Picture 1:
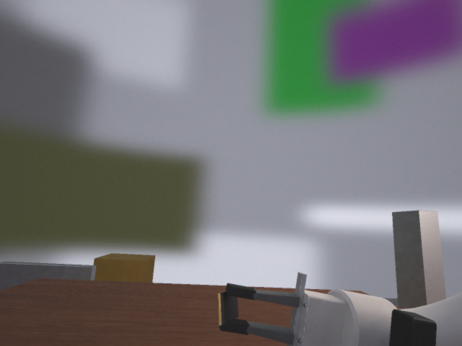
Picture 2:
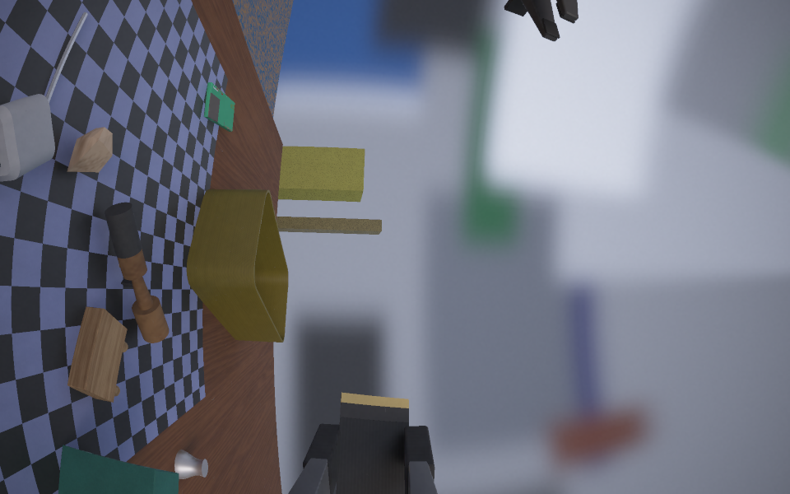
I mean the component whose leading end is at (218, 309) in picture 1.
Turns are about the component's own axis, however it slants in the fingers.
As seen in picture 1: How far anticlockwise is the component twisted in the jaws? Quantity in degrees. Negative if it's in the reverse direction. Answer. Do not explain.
17
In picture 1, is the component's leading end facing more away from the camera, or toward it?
toward
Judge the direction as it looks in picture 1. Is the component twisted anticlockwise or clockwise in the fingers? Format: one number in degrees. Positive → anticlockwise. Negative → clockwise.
17
